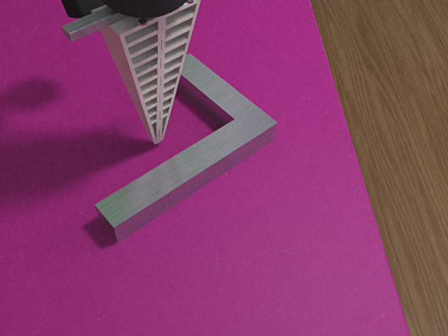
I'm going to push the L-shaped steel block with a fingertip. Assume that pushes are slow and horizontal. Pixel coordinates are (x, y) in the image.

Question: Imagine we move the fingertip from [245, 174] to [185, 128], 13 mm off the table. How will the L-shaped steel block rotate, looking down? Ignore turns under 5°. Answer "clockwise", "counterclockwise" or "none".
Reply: none

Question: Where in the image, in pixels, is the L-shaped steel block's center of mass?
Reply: [199, 140]
